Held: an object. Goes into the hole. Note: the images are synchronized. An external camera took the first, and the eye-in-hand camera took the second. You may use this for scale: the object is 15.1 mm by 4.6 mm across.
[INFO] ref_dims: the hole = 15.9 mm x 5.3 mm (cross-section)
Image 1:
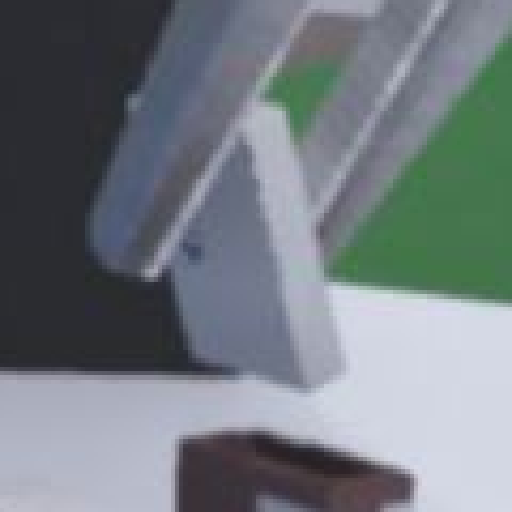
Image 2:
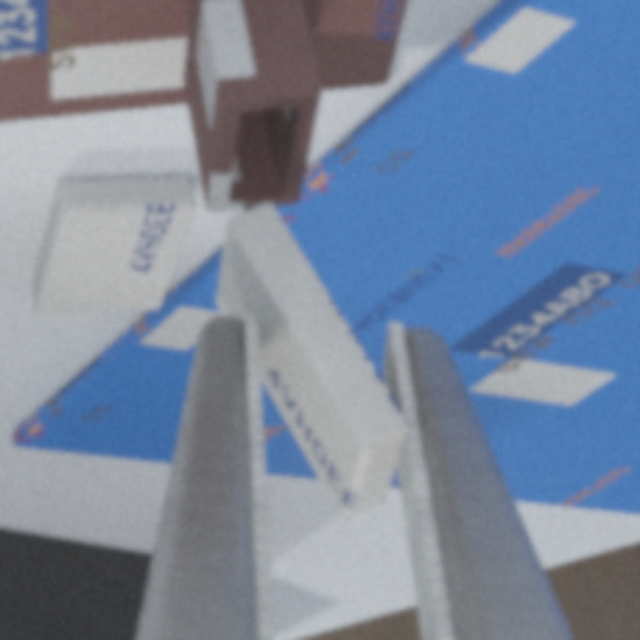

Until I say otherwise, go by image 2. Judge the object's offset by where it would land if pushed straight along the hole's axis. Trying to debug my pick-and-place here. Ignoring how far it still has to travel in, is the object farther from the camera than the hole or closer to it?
Farther
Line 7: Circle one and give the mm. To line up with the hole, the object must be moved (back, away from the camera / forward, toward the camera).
Forward, toward the camera, 6 mm
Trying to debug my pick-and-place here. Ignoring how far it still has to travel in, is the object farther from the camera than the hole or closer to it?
Farther
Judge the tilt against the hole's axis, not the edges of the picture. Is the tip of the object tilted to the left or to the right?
The tip is tilted to the left.
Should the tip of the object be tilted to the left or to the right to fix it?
The tip should be tilted to the right.
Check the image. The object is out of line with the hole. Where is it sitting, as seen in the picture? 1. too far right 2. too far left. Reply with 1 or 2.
2
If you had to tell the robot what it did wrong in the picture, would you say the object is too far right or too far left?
I'd say it's too far left.
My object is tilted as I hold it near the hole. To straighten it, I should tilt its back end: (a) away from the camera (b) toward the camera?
b
